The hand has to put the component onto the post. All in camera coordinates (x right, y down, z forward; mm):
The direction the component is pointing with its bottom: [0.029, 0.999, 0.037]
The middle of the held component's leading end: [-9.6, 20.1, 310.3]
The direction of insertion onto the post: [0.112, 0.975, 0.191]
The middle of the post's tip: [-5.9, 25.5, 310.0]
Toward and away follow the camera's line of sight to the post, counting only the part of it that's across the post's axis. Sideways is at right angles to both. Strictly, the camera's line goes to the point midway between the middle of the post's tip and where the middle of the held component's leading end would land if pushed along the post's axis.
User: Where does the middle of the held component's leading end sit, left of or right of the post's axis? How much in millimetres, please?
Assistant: Left, 3 mm

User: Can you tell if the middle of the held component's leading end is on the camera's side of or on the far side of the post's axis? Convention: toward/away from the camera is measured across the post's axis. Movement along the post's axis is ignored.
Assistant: Far side

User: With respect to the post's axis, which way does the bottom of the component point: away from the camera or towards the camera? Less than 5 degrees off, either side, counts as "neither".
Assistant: Towards

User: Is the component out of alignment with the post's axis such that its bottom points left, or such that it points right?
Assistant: Left
